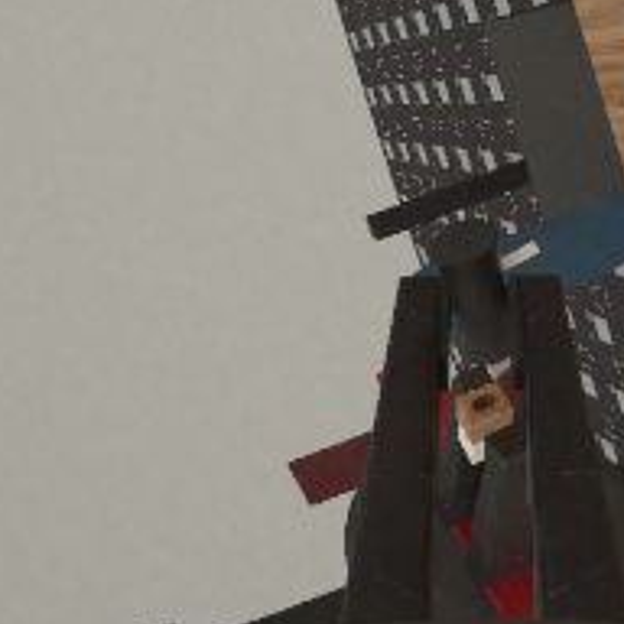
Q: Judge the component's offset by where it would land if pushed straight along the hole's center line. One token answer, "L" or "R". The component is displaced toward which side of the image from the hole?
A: R

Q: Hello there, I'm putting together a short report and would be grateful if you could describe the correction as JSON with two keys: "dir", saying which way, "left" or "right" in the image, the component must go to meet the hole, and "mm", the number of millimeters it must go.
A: {"dir": "left", "mm": 2.8}

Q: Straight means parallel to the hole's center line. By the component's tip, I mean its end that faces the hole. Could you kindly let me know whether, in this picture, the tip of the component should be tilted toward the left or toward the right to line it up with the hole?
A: The tip should be tilted toward the left.

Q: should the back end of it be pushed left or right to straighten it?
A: right

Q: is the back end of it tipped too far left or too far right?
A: left

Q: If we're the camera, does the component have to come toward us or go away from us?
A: toward us

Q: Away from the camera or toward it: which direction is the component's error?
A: Away from the camera.

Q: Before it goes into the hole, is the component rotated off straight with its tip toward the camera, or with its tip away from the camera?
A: It's rotated with its tip away from the camera.
